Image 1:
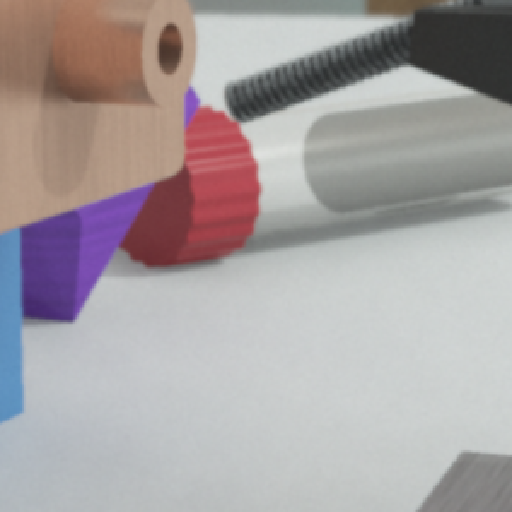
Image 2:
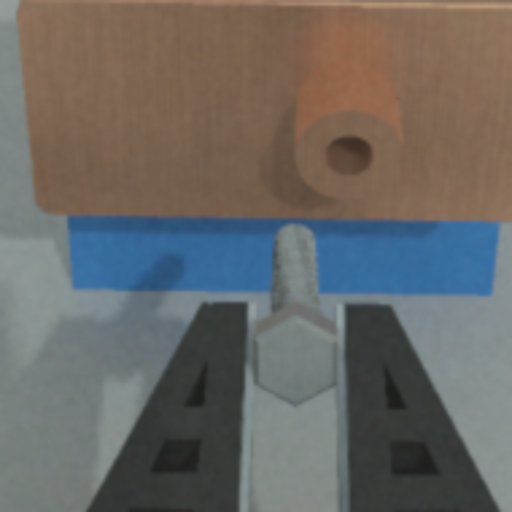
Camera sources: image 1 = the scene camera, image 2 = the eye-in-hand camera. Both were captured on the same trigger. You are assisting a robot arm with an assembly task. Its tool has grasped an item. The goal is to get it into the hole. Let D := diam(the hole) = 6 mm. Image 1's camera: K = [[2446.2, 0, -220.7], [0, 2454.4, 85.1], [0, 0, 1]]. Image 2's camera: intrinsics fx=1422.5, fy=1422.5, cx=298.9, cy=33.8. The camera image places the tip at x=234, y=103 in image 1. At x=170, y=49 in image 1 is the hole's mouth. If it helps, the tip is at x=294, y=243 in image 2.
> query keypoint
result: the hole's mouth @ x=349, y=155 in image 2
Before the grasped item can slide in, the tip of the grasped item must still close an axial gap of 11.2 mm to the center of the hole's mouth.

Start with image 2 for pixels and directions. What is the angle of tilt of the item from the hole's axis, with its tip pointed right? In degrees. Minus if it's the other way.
-1

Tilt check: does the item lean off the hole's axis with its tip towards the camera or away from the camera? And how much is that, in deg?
away, 21 degrees

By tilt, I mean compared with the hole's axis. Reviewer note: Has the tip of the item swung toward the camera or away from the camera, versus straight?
The tip has swung 21° away from the camera.

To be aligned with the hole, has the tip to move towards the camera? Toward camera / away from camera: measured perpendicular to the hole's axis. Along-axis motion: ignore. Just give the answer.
yes

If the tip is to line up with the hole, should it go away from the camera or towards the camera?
towards
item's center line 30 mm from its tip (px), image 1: x=487, y=12
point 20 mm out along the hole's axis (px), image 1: x=336, y=57
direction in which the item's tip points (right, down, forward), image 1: [-0.74, 0.31, 0.60]
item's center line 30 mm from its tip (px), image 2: x=295, y=340
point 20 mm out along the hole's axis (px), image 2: x=354, y=262
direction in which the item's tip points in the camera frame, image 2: [-0.01, -0.16, 0.99]
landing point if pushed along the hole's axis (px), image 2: x=294, y=185
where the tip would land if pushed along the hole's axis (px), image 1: x=142, y=97

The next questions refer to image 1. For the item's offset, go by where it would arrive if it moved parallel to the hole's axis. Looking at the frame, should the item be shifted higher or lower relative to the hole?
Higher

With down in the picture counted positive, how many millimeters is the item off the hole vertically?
5.6 mm
